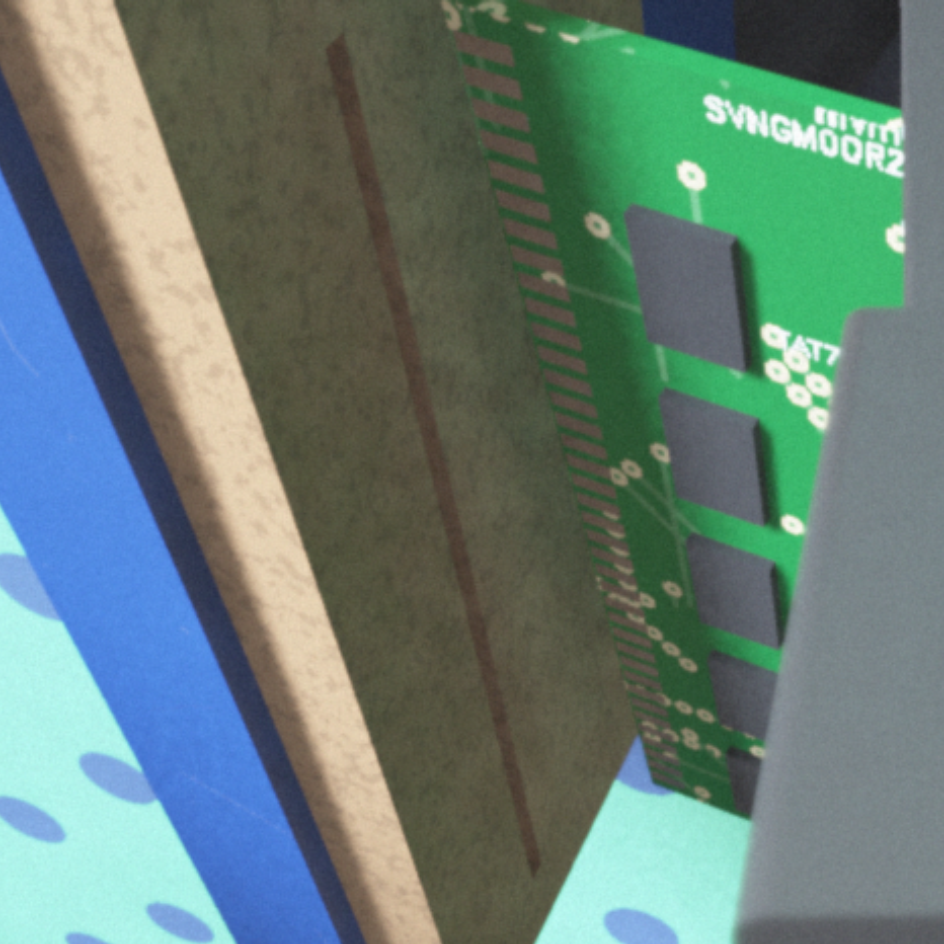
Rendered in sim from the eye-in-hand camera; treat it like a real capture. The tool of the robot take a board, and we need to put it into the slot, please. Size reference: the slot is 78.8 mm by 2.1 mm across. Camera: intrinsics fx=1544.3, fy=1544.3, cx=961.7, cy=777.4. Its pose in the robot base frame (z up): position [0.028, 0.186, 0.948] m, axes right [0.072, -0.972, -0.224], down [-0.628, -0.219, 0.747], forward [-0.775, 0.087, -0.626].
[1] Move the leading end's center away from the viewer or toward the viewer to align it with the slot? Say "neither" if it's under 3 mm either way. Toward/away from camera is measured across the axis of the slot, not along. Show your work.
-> Leading end at (580, 496), slot at (462, 565)
Gap along the axis ≈ 7.5 mm
Pushed straight in, it lands at (484, 475)
Its miss has a component of 5.9 px away from the viewer
Scale that way ≈ 5.73 px/mm
Offset = 5.9 / 5.73 = 1.0 mm
=> neither

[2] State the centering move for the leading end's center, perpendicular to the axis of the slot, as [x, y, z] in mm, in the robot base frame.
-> [-4.1, 0.0, 5.7]

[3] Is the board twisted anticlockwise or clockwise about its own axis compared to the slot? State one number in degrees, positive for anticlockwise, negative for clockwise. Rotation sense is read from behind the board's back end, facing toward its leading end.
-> 7

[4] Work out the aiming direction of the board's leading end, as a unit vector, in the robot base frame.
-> [0.00, 0.99, -0.17]

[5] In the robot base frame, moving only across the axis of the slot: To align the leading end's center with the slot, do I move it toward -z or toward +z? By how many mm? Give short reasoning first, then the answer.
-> Move toward the bottom of the picture ≈ 6.9 mm, along [-0.70, 0.00, 0.71]
Move away from the viewer ≈ -1.0 mm, along [-0.71, 0.00, -0.70]
z: 6.9 × 0.71 + -1.0 × -0.7 = 5.6 mm
=> +z, 5.6 mm

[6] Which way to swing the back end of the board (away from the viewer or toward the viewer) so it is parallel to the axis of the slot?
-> Away

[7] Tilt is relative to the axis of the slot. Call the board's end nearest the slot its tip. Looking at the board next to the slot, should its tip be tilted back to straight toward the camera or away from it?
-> Its tip should be tilted back toward the camera.

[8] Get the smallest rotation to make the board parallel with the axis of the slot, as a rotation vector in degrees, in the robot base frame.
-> [10, 0, 0]

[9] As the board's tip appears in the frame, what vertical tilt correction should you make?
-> Tip tilted down

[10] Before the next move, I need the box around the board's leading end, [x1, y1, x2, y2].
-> [446, 12, 655, 773]

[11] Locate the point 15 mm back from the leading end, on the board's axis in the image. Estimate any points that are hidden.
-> (760, 559)

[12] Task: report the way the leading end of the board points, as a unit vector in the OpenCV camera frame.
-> [-0.92, -0.34, 0.19]
